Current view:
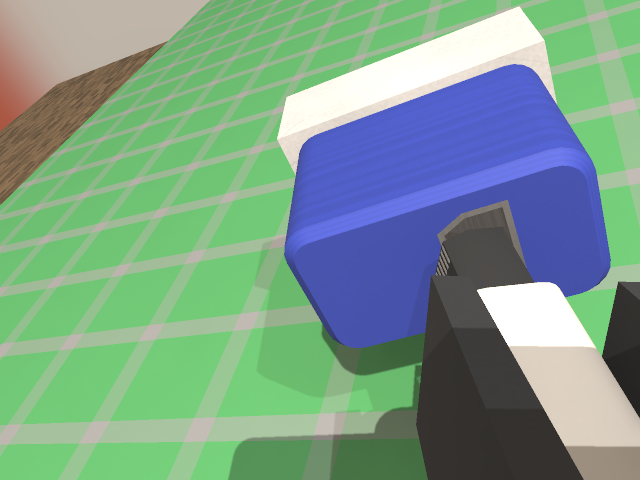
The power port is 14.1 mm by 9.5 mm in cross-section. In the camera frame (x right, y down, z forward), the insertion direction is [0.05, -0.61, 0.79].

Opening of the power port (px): (482, 250)
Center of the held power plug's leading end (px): (464, 260)
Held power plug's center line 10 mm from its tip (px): (487, 308)
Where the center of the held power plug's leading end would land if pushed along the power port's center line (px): (462, 253)
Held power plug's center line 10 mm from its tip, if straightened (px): (474, 304)
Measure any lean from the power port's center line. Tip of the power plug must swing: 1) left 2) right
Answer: 2
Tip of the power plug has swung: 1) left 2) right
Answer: 1
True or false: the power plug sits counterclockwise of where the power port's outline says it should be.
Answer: False.
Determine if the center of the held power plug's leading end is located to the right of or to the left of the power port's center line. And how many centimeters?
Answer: 0.30 cm left
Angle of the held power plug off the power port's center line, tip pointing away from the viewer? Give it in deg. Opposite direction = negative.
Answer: -9
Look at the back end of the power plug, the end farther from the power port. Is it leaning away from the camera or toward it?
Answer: Away
